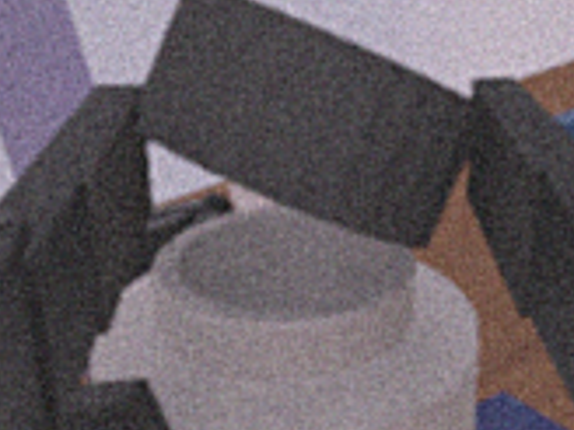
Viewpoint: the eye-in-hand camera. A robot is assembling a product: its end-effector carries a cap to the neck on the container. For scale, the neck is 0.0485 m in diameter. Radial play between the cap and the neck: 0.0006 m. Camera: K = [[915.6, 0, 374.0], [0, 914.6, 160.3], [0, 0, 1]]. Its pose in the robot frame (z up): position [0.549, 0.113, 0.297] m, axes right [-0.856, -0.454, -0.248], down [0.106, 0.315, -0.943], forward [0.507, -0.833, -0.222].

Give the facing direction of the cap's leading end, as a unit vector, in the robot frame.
[0.46, 0.43, -0.77]
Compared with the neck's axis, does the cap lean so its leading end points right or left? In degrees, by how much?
24.9 deg left
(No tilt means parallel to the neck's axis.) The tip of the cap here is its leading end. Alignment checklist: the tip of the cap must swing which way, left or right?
right
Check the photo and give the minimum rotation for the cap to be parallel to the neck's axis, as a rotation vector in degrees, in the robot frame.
[-25, 13, -7]
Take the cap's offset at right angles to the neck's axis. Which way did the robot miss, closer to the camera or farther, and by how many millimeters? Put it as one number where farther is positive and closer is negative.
-6.6 mm
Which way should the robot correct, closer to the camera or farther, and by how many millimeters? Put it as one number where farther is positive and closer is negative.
+6.6 mm
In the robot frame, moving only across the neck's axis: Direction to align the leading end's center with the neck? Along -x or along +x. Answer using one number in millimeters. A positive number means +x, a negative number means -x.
3.2
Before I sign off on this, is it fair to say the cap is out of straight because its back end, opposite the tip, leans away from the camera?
Yes
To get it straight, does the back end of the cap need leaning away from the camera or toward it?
Toward the camera
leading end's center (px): (280, 182)
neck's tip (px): (285, 256)
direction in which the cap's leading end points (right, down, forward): [-0.40, 0.92, 0.04]
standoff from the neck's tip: 17.6 mm
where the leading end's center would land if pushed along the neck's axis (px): (283, 273)
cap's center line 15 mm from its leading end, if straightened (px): (278, 99)
